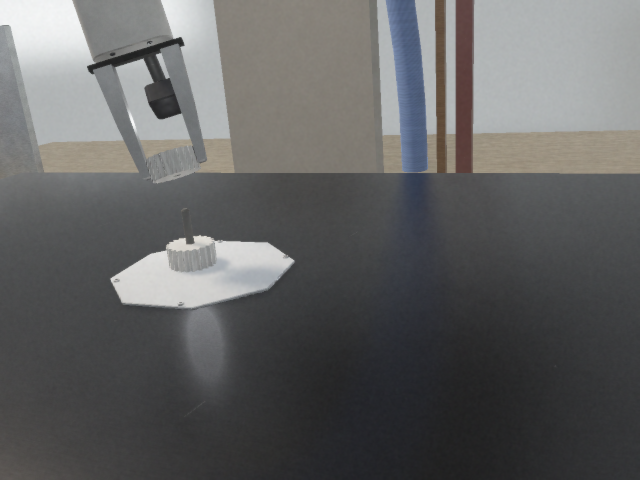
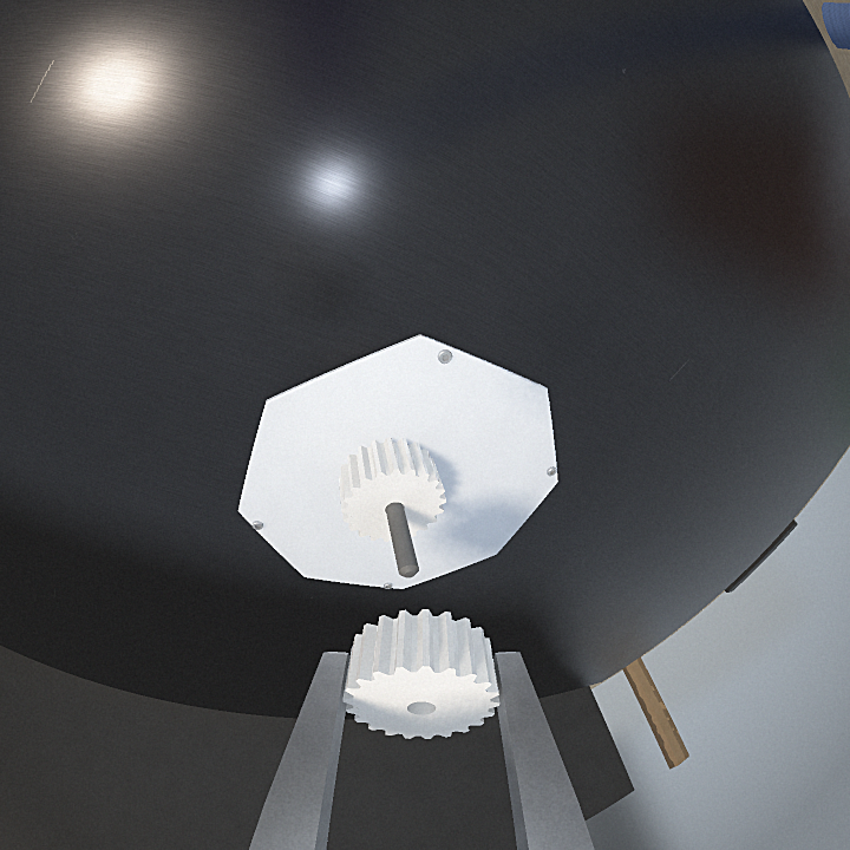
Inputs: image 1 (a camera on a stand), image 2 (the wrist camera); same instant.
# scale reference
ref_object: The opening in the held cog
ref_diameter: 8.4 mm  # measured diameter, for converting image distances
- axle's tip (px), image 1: (185, 208)
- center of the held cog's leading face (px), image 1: (177, 175)
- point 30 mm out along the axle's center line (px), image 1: (180, 177)
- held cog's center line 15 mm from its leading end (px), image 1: (171, 160)
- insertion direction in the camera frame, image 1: [0.08, 0.94, 0.33]
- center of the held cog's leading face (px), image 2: (421, 655)
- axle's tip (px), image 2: (409, 574)
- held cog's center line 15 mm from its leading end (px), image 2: (421, 692)
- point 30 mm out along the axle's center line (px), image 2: (427, 646)
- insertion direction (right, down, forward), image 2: [-0.21, -0.58, 0.79]
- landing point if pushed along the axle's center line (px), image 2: (403, 577)
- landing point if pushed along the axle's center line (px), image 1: (182, 209)
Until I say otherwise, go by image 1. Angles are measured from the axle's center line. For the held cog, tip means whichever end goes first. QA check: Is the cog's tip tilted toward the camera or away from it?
The tip is tilted 17.8° toward the camera.
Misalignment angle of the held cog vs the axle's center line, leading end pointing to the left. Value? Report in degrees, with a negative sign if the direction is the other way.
-9.9
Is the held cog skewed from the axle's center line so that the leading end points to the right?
yes
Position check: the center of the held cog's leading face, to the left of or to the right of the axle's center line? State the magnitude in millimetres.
3 mm left
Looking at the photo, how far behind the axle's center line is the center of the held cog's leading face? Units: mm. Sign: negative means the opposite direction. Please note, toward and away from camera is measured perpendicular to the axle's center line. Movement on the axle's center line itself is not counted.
-1
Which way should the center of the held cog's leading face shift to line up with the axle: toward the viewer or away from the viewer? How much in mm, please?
1 mm away
